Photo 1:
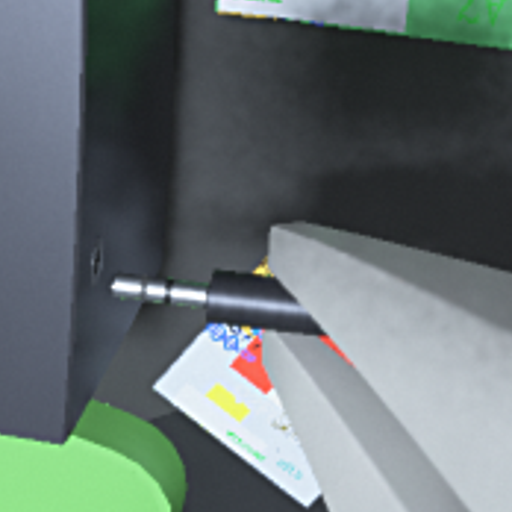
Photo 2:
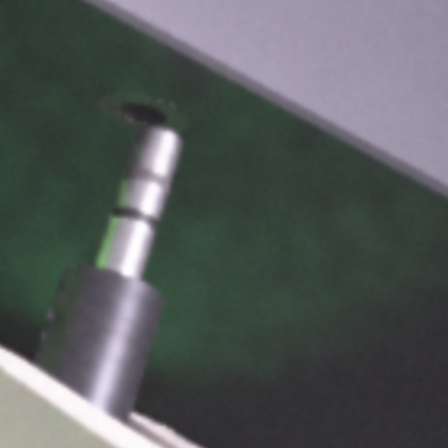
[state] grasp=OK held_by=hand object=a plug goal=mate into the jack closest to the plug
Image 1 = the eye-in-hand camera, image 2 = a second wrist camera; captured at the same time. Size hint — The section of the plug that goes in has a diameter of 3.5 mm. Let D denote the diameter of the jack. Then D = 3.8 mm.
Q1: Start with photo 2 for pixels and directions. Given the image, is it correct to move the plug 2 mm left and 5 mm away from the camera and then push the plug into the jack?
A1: Yes. It's already straight, so go ahead.
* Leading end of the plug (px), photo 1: (112, 284)
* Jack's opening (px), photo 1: (96, 261)
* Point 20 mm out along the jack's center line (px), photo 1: (233, 276)
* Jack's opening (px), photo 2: (142, 113)
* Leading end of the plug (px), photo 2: (160, 132)
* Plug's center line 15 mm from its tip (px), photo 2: (109, 298)
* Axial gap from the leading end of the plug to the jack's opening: 4 mm
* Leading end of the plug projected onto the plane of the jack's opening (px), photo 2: (171, 95)
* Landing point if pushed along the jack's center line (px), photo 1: (88, 281)
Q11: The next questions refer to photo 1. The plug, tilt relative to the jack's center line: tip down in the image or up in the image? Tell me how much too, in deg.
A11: 0 deg
